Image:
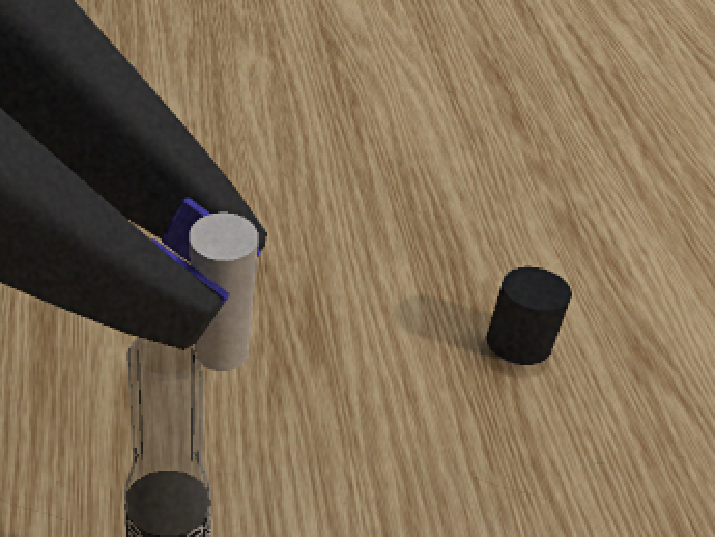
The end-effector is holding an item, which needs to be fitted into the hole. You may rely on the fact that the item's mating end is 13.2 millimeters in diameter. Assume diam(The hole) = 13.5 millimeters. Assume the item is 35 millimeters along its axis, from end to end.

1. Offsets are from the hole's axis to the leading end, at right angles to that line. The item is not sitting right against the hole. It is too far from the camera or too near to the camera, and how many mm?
Too near to the camera, by 4.7 mm.
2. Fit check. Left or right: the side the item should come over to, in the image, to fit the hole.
Left
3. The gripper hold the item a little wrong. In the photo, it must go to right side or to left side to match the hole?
Left side
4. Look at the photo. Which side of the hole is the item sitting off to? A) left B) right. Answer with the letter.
B
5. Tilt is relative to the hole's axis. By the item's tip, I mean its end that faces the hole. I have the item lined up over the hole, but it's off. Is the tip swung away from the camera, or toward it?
Away from the camera.
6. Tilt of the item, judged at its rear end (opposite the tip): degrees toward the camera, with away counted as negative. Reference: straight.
6.9°
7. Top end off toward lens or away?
toward
